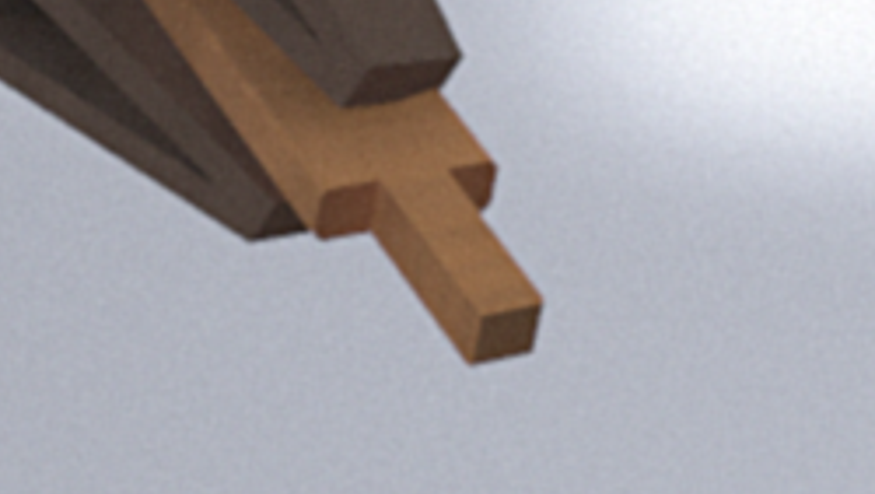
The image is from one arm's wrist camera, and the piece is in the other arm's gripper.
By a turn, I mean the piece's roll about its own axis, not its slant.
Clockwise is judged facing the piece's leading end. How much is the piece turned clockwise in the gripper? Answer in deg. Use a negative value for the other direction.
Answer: -19
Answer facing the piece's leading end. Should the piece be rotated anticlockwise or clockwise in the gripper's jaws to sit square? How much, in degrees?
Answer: Clockwise, 19 degrees
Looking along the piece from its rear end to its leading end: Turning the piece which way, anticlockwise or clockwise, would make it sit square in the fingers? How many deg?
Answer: Anticlockwise, 19 degrees
